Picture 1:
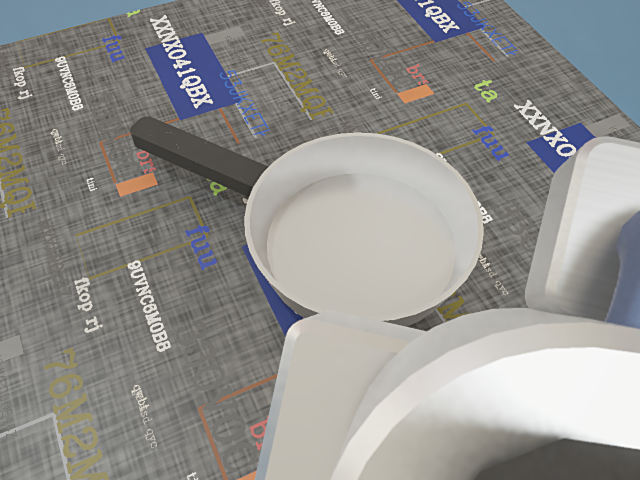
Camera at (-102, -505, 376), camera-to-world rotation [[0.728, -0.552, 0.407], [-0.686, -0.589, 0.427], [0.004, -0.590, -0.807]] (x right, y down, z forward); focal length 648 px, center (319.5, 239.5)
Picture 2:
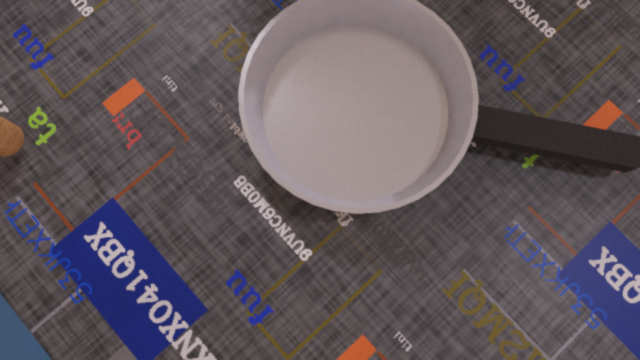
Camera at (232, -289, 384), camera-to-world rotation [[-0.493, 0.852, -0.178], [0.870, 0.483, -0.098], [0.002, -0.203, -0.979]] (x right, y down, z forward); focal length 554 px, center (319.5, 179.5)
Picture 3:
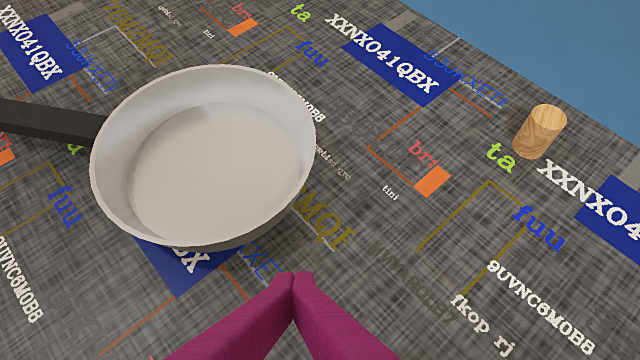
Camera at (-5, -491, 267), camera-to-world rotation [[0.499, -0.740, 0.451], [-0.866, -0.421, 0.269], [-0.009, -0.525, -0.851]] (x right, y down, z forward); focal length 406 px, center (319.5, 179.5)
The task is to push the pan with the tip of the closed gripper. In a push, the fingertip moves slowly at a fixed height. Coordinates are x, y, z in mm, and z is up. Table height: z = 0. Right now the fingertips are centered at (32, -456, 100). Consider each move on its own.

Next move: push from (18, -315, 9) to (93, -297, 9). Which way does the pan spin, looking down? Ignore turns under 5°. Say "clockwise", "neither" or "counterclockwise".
clockwise

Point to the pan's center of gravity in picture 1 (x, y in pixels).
(350, 233)

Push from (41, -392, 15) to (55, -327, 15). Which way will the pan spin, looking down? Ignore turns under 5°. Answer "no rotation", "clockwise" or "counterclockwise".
clockwise

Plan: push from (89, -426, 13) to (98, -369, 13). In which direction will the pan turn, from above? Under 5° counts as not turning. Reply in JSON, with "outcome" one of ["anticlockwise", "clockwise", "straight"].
{"outcome": "straight"}

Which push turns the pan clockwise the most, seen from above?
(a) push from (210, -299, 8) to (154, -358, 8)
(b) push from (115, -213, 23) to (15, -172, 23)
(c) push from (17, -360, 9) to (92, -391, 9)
(a)

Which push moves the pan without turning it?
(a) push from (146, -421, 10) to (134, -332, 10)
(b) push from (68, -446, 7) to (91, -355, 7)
(b)
